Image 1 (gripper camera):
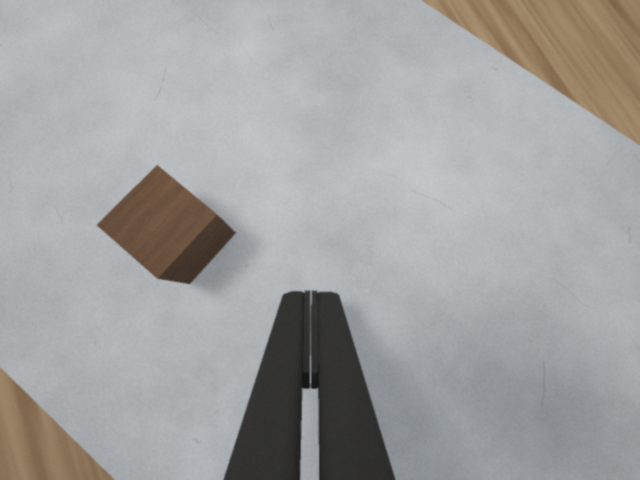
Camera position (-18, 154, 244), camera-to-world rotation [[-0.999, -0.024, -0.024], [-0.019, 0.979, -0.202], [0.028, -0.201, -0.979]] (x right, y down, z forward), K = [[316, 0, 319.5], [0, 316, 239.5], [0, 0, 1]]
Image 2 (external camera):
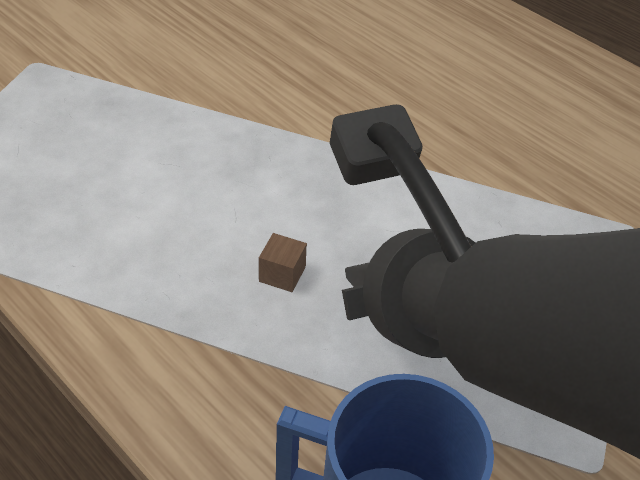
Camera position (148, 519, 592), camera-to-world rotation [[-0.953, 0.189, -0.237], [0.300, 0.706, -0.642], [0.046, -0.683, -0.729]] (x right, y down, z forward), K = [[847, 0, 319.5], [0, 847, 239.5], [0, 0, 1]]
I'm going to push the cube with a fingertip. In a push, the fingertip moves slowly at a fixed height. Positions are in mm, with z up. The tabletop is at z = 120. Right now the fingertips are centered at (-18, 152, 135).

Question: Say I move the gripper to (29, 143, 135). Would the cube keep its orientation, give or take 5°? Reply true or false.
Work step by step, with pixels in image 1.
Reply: The push goes from (310, 298) to (175, 269).
In image 1, it goes mostly left.
The center of mass is at (174, 229).
The push's line passes below the center of mass.
Pushing left, below the center of mass, turns it clockwise.
Answer: false

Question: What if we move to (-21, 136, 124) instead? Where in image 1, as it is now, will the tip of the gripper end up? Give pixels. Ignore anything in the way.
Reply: (320, 258)

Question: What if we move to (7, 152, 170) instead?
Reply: (205, 293)
